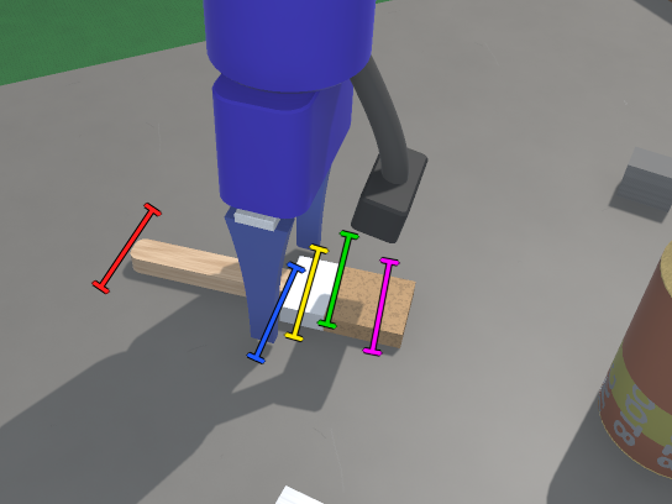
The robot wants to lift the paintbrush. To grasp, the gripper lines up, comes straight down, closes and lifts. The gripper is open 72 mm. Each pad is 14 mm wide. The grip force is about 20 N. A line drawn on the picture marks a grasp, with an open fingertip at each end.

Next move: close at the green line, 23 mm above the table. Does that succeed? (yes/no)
no
